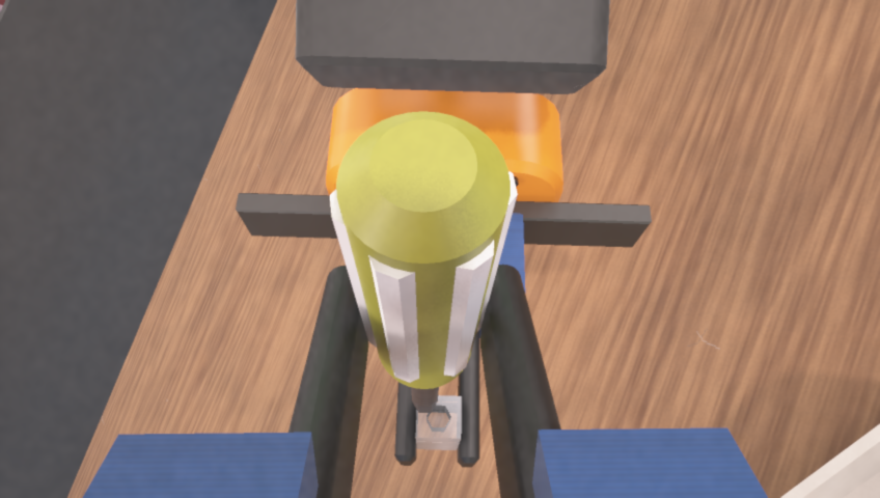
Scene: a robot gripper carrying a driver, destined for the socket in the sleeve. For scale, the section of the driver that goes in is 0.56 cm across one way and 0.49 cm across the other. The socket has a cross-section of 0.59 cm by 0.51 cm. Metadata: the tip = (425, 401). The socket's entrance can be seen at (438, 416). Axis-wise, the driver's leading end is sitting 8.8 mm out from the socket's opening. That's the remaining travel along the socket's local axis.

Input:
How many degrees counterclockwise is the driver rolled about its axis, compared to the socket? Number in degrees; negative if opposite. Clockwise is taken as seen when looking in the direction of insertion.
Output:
2
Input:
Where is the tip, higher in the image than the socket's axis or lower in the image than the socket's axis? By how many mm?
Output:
1.7 mm higher
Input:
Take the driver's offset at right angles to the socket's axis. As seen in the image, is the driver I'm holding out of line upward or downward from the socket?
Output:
upward
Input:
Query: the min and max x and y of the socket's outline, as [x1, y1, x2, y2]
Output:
[427, 405, 450, 427]
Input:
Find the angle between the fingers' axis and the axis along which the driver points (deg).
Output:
53
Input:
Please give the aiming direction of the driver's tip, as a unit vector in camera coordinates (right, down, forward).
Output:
[-0.01, 0.41, 0.91]
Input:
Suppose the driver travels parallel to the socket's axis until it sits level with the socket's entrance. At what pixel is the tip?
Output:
(425, 408)
